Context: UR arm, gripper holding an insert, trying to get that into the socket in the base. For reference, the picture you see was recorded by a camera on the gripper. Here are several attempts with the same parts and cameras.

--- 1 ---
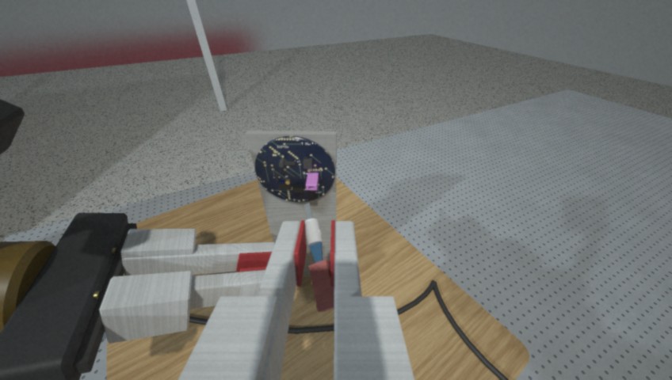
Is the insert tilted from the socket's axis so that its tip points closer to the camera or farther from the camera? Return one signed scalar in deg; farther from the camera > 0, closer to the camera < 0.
-15
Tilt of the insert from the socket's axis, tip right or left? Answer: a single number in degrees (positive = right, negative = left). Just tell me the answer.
-17
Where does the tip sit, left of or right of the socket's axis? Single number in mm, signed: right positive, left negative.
-2
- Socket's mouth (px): (311, 187)
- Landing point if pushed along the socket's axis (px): (309, 188)

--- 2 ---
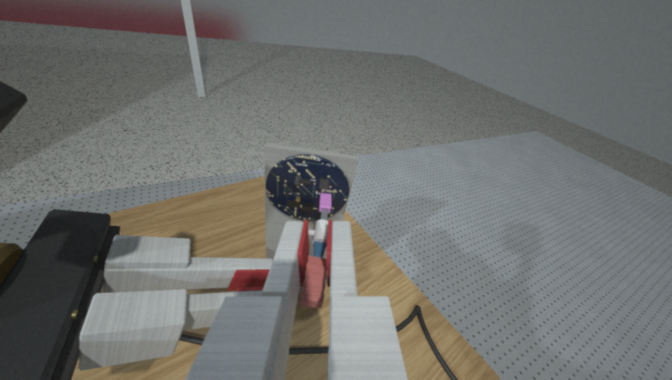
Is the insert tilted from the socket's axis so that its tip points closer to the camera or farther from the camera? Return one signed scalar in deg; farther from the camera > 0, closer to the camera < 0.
-1
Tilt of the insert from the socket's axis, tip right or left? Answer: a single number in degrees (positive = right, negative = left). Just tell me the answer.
+4
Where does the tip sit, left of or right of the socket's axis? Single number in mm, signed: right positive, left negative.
0
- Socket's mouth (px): (325, 209)
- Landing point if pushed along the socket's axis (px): (325, 209)

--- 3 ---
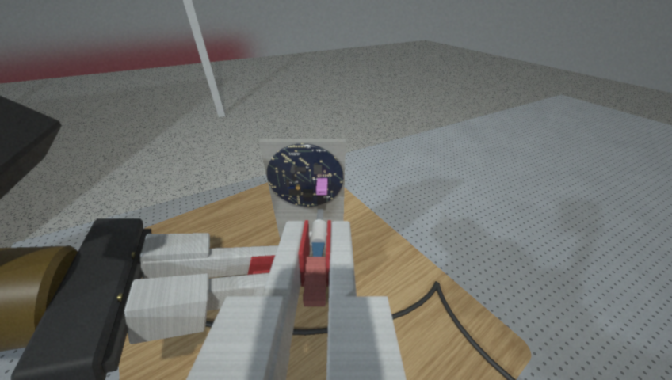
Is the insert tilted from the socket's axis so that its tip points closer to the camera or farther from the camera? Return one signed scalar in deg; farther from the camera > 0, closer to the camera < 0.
0
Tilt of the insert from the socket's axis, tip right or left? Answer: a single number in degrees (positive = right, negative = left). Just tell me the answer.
0
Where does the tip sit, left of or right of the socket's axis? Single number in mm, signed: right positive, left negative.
0
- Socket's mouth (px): (321, 192)
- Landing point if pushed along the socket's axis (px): (321, 192)

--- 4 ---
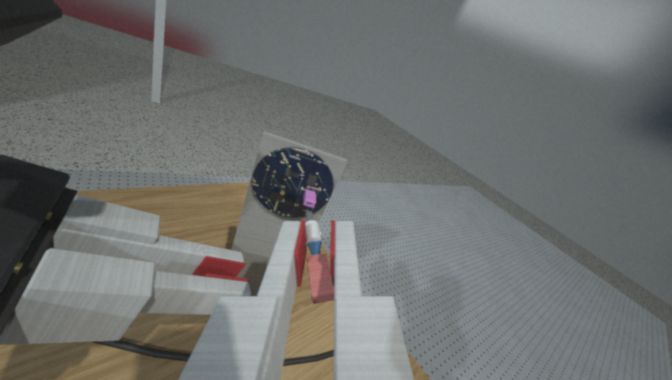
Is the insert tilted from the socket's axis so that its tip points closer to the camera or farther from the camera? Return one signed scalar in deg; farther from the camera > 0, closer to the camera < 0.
-3
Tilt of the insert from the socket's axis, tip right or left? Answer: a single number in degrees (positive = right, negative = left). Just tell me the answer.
-6
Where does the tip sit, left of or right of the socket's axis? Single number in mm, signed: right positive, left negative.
0
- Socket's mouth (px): (309, 203)
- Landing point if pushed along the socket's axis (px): (309, 205)

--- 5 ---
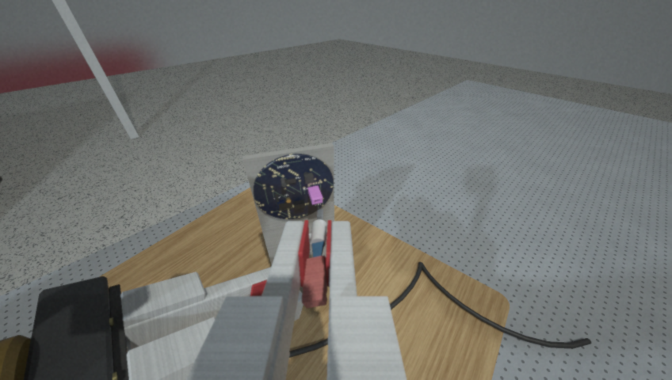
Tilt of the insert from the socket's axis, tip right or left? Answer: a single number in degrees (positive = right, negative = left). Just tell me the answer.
+16
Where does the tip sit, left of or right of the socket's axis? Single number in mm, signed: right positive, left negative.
0
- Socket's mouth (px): (317, 201)
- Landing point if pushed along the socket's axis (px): (316, 200)

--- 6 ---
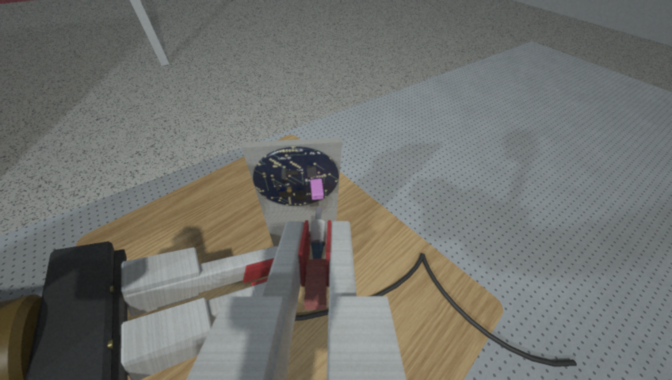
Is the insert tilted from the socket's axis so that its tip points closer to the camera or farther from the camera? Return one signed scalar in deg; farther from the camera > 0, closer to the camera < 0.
+7
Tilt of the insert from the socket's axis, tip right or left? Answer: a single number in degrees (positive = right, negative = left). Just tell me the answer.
+6
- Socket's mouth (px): (317, 197)
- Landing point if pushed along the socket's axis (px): (318, 200)
